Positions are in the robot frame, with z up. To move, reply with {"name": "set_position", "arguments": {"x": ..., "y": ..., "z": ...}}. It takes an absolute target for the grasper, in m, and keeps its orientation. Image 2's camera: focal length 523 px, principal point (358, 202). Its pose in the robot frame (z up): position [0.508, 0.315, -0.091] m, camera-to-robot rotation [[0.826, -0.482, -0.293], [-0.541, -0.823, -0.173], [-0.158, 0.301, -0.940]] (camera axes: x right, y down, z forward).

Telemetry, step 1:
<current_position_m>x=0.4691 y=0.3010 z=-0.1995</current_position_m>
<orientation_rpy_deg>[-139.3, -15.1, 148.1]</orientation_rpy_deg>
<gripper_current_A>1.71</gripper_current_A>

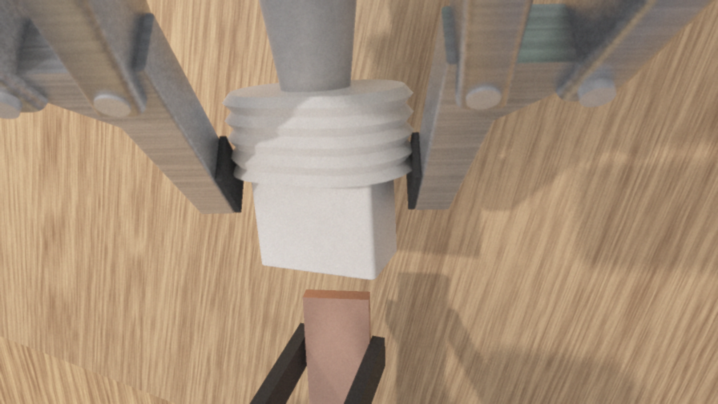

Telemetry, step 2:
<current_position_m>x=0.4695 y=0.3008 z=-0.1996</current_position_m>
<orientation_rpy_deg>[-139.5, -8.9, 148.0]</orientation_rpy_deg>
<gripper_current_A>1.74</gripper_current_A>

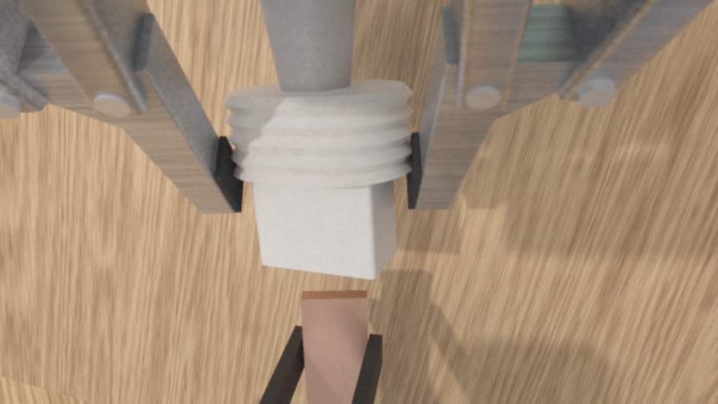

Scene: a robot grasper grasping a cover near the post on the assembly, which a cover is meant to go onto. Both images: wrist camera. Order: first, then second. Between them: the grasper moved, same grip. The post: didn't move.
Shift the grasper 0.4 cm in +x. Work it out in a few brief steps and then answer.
Now at x=0.4695 y=0.3008 z=-0.1996
Move by x=0.0040 y=0.0000 z=0.0000
x: 0.4695 + 0.0040 = 0.4735
y: 0.3008 + 0.0000 = 0.3008
z: -0.1996 + 0.0000 = -0.1996
Answer: {"name": "set_position", "arguments": {"x": 0.4735, "y": 0.3008, "z": -0.1996}}

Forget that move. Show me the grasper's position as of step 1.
x=0.4691 y=0.3010 z=-0.1995

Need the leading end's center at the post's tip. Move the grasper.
{"name": "set_position", "arguments": {"x": 0.4626, "y": 0.2910, "z": -0.2052}}
